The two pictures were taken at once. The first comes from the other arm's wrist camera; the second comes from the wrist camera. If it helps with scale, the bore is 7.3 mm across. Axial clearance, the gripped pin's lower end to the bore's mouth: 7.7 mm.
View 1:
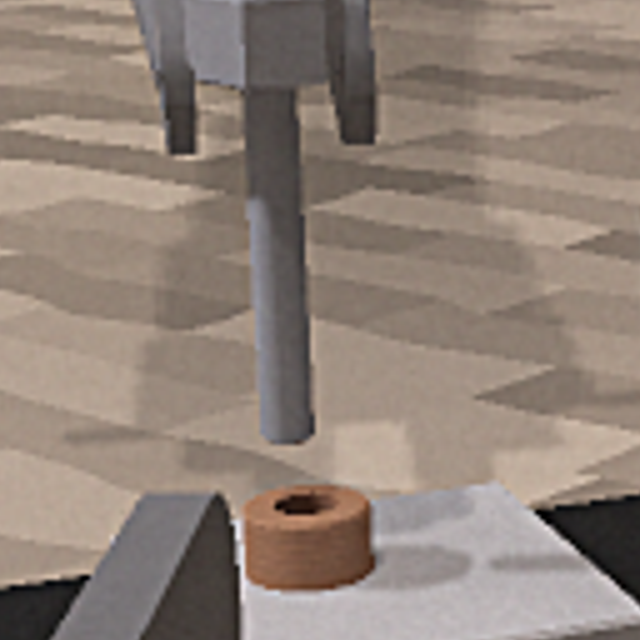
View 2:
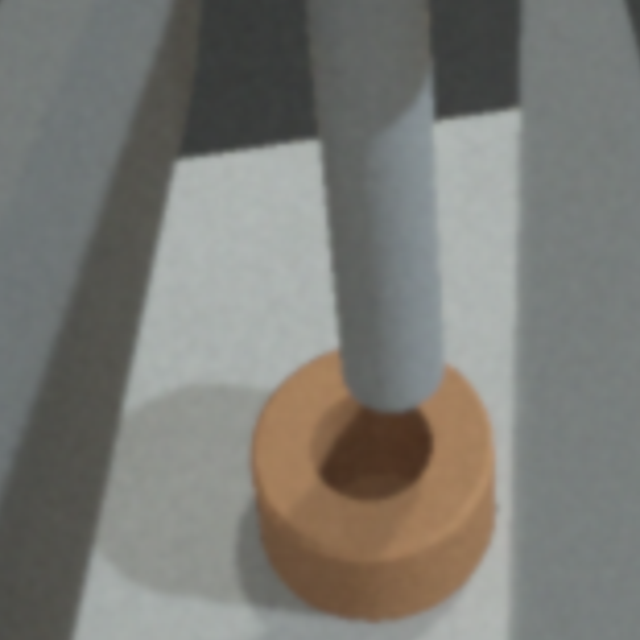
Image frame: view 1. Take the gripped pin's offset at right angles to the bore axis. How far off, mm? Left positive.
1.6 mm
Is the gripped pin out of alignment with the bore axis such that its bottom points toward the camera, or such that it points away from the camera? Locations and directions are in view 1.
away
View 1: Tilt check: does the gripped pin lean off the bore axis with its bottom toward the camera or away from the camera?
away
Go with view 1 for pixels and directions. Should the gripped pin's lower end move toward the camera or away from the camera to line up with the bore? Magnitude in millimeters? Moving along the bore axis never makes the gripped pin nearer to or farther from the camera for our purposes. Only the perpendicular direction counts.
0.1 mm away
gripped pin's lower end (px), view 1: (288, 439)
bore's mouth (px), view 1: (306, 504)
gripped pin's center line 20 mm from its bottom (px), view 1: (278, 264)
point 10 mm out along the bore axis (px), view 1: (301, 418)
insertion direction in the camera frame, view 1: [0.01, 0.95, 0.31]
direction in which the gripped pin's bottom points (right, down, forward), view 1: [0.00, 0.94, 0.35]
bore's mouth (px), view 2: (371, 444)
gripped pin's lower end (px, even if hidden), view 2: (393, 374)
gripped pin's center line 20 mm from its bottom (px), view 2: (377, 151)
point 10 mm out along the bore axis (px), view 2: (363, 352)
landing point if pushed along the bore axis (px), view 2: (398, 444)
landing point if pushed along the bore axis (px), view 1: (292, 505)
